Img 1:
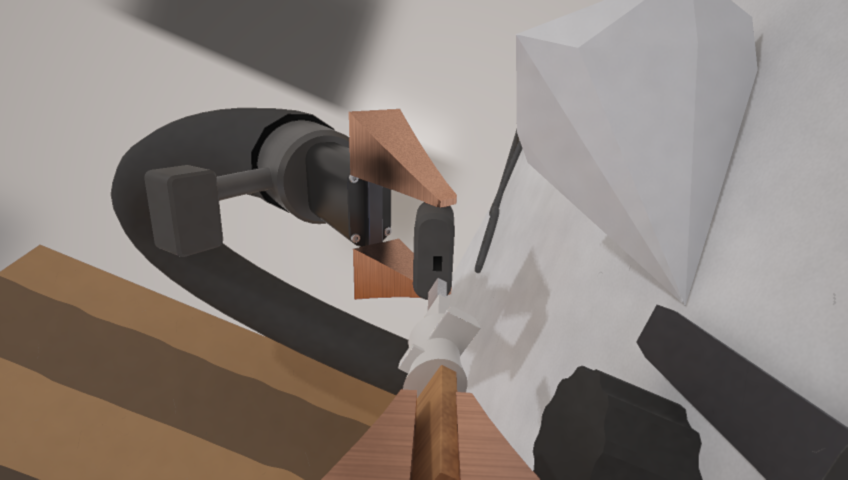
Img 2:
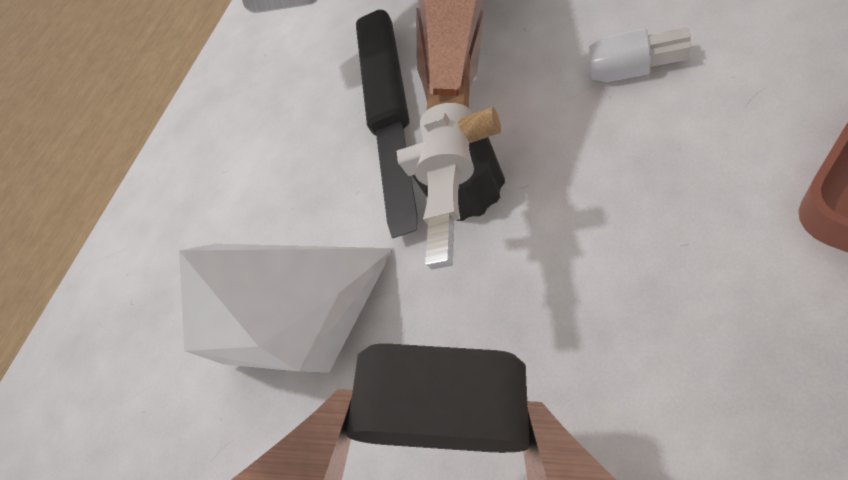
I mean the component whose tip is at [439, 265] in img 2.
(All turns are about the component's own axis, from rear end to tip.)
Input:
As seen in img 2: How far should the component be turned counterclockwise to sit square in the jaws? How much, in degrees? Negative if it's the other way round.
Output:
-28
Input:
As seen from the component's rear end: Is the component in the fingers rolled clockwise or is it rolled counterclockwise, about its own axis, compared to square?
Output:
Clockwise
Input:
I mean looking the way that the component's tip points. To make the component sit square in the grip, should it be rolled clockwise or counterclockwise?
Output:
Counterclockwise
